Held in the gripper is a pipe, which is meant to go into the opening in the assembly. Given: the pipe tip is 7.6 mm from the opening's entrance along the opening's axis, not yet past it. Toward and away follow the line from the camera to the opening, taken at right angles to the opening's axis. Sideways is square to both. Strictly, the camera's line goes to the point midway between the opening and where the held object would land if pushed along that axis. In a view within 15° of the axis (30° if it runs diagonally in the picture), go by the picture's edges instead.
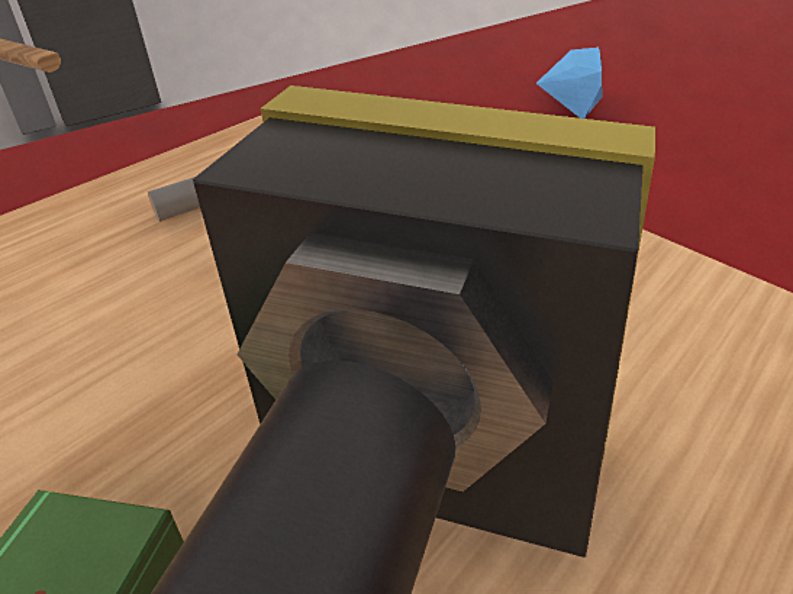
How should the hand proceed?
It's lined up and straight, so slide it straight in.
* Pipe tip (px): [368, 426]
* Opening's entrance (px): [382, 387]
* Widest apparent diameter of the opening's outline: 188 px
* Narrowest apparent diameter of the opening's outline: 116 px
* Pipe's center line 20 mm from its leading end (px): [309, 550]
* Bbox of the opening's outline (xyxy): [296, 316, 472, 449]
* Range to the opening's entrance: 11.5 cm
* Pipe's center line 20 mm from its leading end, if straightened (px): [309, 550]
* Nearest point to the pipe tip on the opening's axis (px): [364, 424]
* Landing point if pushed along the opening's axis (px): [385, 389]
